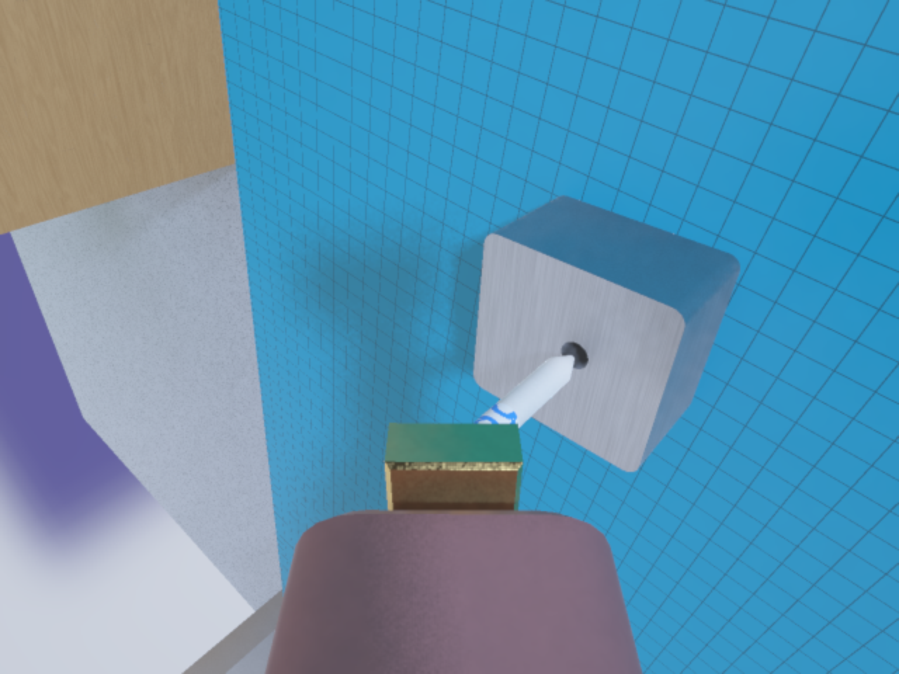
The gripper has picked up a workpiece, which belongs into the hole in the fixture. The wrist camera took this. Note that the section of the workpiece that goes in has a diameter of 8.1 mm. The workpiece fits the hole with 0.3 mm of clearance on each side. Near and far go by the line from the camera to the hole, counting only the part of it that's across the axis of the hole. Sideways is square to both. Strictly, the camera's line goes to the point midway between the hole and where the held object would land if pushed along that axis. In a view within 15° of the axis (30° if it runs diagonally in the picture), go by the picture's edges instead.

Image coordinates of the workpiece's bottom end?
x=571, y=358
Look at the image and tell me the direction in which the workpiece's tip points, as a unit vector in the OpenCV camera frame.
[0.63, -0.43, 0.64]
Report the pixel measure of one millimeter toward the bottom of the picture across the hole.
3.6
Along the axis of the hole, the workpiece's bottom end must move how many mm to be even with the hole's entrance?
2 mm
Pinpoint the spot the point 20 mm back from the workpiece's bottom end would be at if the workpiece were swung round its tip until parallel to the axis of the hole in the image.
x=530, y=393
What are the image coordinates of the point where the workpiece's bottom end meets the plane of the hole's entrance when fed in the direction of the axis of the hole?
x=574, y=355
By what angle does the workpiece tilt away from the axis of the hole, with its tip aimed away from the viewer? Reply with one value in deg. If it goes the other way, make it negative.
1.2
